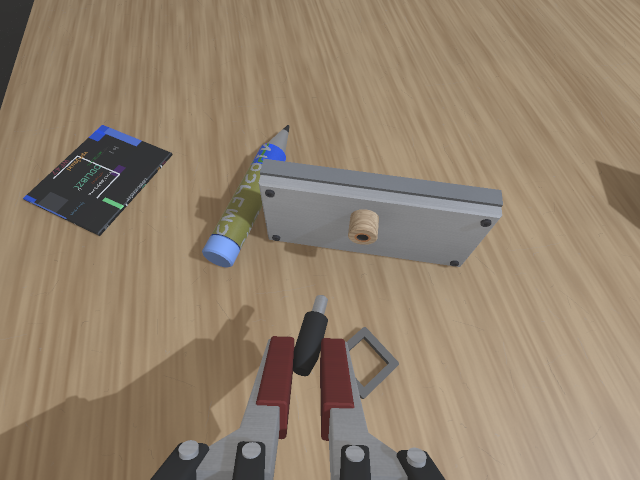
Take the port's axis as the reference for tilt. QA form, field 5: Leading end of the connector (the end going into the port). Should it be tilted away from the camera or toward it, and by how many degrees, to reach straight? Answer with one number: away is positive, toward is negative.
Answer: -14°

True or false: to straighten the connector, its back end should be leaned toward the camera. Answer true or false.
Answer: false

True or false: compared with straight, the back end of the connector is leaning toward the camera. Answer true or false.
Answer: true

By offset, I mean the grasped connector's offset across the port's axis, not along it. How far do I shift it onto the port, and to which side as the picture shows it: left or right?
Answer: 15 mm to the right

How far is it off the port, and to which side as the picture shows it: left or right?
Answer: 15 mm to the left

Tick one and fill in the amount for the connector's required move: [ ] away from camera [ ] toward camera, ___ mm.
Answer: Away from camera, 7 mm

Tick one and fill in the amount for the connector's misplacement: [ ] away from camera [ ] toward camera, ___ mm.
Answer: Toward camera, 7 mm

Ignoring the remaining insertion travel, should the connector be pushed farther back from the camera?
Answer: Yes.

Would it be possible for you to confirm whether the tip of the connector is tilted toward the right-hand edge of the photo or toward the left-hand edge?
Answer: It is tilted toward the right-hand edge.

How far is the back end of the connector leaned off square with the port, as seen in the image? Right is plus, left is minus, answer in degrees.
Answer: -5°
